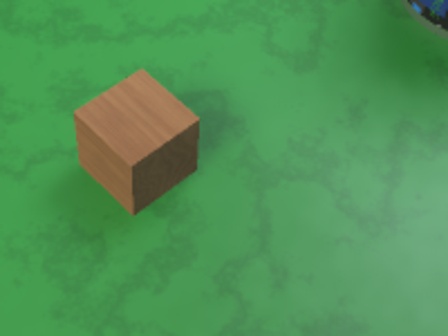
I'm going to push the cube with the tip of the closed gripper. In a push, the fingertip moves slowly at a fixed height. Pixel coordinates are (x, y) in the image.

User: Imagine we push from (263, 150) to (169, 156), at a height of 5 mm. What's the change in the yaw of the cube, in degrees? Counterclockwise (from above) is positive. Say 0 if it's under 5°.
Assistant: -6
